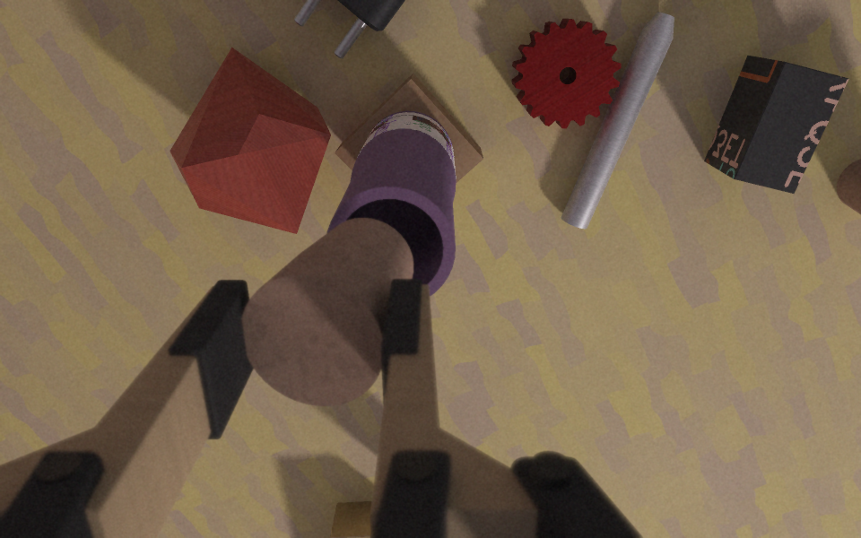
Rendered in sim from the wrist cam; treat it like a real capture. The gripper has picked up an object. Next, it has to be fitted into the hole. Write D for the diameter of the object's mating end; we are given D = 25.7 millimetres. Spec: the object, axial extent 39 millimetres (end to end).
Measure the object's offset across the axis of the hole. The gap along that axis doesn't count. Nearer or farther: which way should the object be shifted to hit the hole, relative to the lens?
Nearer
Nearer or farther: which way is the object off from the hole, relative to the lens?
Farther
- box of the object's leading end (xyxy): [322, 217, 413, 305]
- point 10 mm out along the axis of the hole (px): [387, 265]
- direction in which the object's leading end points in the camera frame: [0.17, -0.37, 0.91]
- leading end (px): [367, 262]
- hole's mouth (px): [390, 249]
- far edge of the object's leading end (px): [358, 303]
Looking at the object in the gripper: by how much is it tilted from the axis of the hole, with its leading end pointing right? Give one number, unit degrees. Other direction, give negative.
9
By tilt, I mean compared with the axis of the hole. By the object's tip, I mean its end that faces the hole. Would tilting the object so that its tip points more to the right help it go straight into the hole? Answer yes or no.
no
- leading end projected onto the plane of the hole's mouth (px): [370, 249]
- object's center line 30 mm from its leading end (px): [327, 320]
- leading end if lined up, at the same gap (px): [387, 262]
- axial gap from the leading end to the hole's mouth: 8.5 mm
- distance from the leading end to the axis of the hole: 4.9 mm
